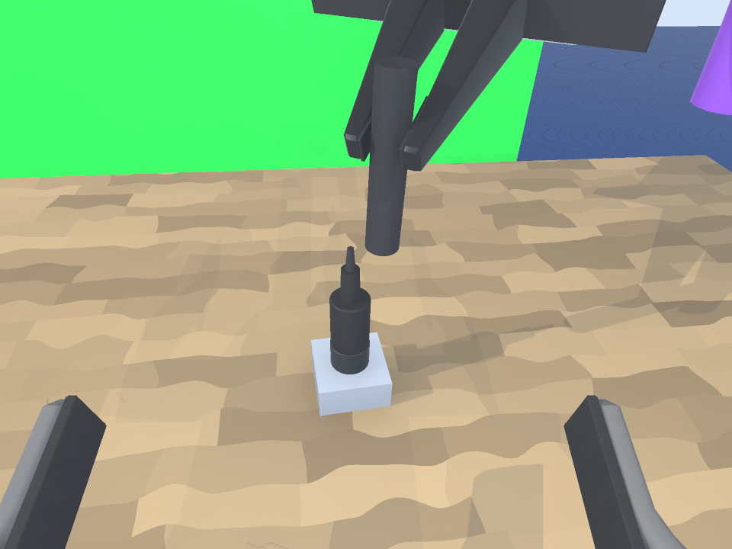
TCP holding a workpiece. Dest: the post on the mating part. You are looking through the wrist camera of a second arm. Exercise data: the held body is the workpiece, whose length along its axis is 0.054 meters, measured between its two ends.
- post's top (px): [350, 248]
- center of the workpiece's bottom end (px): [381, 246]
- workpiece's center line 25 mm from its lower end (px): [387, 172]
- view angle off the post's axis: 55°
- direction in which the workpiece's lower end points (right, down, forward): [-0.05, 0.78, 0.63]
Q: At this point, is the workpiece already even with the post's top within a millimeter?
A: yes
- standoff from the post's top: 0.3 mm
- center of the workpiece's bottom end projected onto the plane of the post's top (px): [381, 247]
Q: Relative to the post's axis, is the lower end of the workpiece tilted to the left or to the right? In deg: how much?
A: left, 1°
